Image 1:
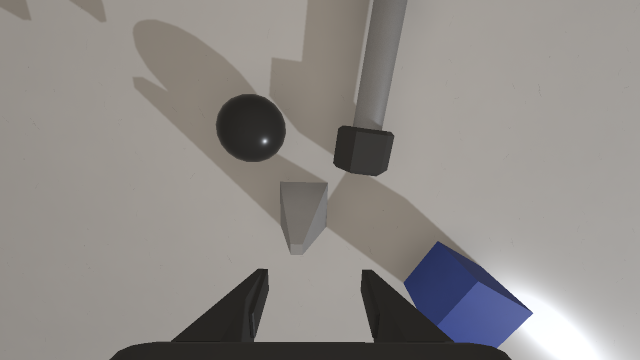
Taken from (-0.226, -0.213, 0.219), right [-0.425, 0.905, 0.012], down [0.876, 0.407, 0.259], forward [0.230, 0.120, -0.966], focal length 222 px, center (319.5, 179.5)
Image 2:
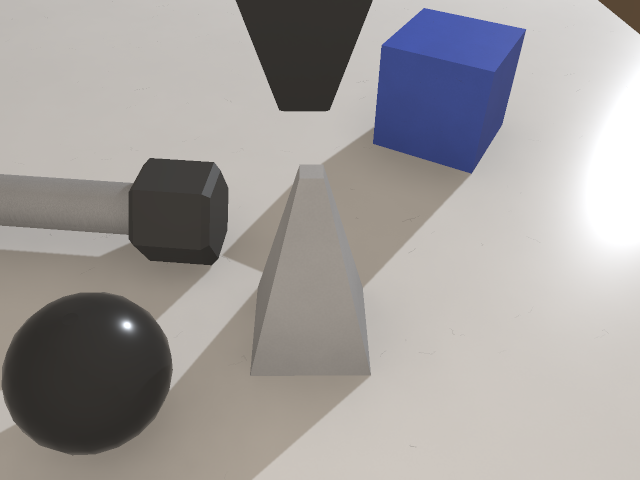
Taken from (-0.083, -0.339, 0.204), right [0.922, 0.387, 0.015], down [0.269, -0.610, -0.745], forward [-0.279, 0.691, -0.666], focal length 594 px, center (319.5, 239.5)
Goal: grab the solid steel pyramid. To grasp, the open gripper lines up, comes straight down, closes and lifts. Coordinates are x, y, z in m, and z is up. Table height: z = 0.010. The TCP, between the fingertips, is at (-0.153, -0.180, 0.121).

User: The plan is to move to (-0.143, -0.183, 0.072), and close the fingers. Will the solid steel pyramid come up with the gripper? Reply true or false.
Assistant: true
